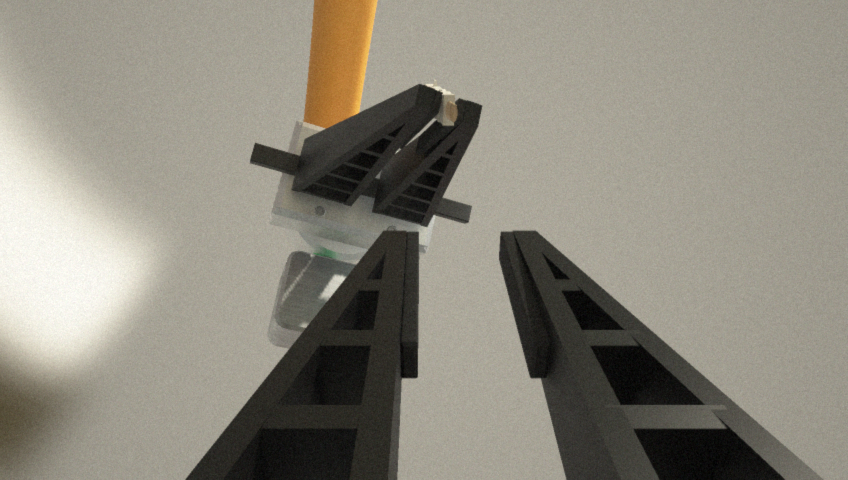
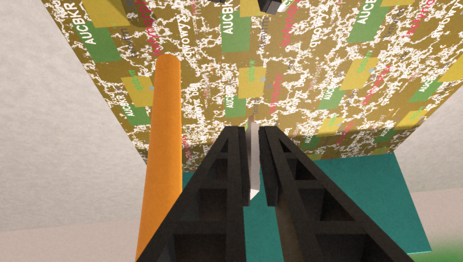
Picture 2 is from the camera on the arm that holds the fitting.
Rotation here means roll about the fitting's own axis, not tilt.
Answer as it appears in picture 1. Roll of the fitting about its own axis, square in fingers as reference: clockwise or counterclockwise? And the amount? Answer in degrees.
Counterclockwise, 18°

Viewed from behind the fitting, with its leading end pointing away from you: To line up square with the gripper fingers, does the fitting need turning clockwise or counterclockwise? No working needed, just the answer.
Counterclockwise
